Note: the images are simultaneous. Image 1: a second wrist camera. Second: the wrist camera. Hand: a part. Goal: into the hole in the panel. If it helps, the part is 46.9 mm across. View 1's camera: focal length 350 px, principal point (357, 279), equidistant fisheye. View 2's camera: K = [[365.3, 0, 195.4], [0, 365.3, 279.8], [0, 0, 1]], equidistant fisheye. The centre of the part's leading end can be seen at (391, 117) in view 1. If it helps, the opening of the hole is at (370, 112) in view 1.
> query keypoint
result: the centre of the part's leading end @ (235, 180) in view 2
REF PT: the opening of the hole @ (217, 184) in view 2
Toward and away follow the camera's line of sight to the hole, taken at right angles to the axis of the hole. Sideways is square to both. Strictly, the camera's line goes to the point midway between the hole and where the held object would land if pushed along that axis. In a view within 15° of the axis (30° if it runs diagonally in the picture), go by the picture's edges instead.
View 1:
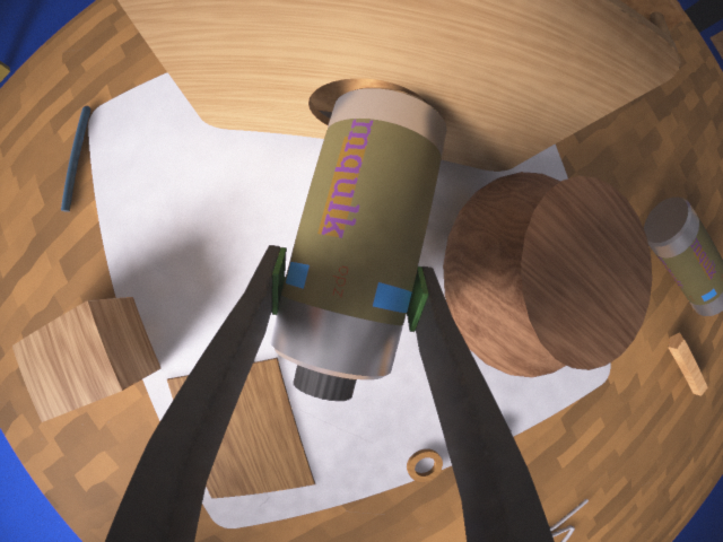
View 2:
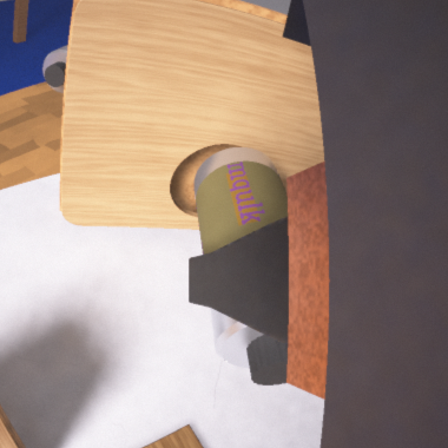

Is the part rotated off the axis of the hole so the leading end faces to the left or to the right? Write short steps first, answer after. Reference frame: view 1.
Leading end at (391, 117)
50 mm back along its center line: (362, 231)
If it were straight, that would be at (376, 234)
The difference has a component of 14.7 px to the left
At about 2.64 px/mm, that's 14.7 / 2.64 = 5.6 mm
Its back end leans asin(5.6 / 50) = 6° that way, so its leading end points to the right
Answer: Right
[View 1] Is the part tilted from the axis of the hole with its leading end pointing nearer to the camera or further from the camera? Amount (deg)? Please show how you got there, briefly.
If it were straight, the part would be seen about 62° from end-on
It's seen about 61° from end-on
Its back end leans 62 - 61 = 1° nearer to the camera, so its leading end points further from the camera
Answer: Further, 1 degree
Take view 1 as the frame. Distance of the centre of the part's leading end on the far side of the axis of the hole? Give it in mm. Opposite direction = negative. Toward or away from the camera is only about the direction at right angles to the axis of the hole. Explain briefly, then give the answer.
View 1: leading end at (391, 117), hole at (370, 112)
View 2: leading end at (235, 180), hole at (217, 184)
Let g be the gap along the axis, d the offset away from view 1's camera, and s the offset to the right in view 1
s ≈ 8.7 mm
In view 1 it looks 0.5 mm out along the axis: 0.88 g + 0.47 d - 0.01 s = 0.5
In view 2 it looks 10.2 mm across the axis (right is positive): -0.46 d + 0.89 s = 10.2
Solving: g = 3.5 mm, d = -5.3 mm
Answer: -5.3
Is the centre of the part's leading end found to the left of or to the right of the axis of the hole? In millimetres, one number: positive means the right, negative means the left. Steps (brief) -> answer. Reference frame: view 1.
Leading end at (391, 117), hole at (370, 112)
Gap along the axis ≈ 3.6 mm
Pushed straight in, it lands at (391, 109)
Its miss has a component of 20.6 px to the right
Scale that way ≈ 2.38 px/mm
Offset = 20.6 / 2.38 = 8.7 mm
Answer: 8.7
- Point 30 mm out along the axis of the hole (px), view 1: (361, 177)
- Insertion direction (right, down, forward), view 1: [0.13, -0.99, 0.02]
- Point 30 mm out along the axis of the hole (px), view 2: (231, 221)
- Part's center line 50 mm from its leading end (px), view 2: (253, 246)
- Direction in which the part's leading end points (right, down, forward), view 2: [-0.09, -0.79, 0.60]
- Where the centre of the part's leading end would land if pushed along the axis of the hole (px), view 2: (234, 176)
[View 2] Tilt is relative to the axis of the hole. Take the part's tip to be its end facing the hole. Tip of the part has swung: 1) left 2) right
2
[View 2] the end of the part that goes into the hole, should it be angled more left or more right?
left
